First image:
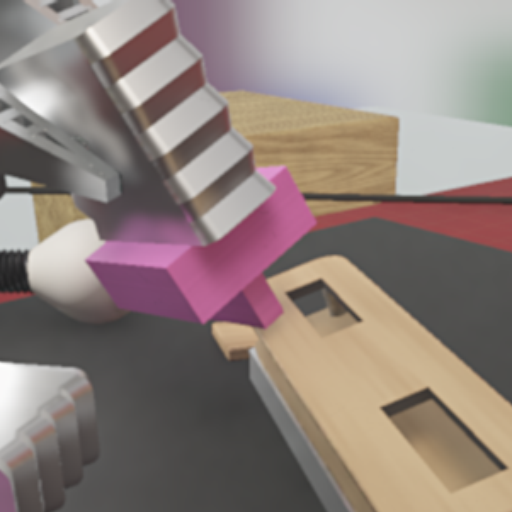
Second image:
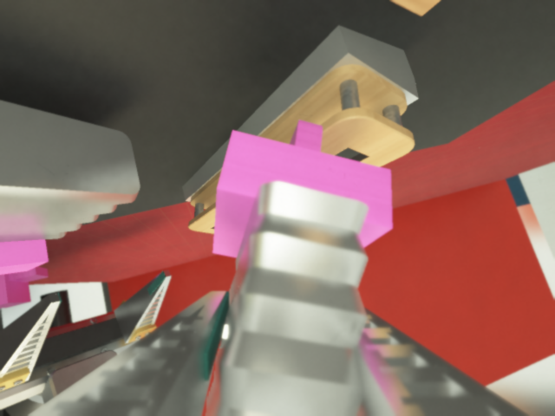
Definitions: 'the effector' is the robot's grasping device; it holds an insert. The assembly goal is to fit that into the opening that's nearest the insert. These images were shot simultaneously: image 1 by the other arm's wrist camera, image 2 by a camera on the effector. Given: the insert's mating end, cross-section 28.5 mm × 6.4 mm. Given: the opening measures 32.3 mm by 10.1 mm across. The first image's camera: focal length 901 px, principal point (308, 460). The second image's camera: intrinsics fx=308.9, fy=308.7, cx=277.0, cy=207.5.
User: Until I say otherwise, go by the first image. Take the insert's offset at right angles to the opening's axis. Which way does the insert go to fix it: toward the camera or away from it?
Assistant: Toward the camera, 5.2 mm.

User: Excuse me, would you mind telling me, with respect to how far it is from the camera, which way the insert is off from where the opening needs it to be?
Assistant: Too far from the camera

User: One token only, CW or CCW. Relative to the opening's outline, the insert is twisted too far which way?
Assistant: CCW

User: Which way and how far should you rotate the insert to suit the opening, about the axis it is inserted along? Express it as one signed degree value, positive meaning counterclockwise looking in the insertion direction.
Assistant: -23°

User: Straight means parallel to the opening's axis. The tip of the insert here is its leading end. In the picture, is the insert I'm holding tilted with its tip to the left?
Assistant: No

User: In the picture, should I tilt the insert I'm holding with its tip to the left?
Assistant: Yes

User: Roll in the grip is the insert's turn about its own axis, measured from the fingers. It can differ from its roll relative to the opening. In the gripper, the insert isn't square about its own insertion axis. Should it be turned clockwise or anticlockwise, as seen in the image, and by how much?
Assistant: anticlockwise, 11°

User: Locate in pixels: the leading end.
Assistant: (243, 316)

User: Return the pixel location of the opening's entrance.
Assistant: (321, 305)

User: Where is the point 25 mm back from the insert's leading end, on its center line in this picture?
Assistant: (187, 227)

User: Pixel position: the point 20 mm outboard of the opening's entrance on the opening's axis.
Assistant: (296, 226)

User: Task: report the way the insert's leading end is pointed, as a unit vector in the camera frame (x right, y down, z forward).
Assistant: [0.46, 0.71, 0.54]

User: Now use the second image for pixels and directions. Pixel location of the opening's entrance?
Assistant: (322, 172)

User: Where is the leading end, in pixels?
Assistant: (296, 153)

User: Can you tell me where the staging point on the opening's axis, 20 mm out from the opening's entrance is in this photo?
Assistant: (326, 227)

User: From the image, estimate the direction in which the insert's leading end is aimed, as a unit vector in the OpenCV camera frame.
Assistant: [0.14, -0.88, 0.45]

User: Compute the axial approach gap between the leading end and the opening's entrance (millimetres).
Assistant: 1.8 mm

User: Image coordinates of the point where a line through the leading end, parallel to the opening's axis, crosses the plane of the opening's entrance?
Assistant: (296, 147)

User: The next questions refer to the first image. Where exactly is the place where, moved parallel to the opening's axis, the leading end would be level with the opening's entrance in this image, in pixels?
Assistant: (245, 322)

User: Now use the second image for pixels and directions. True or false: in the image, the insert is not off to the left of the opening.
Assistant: False

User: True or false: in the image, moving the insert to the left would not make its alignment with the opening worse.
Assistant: False

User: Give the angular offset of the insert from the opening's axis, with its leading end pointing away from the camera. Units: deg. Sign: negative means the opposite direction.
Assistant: +8
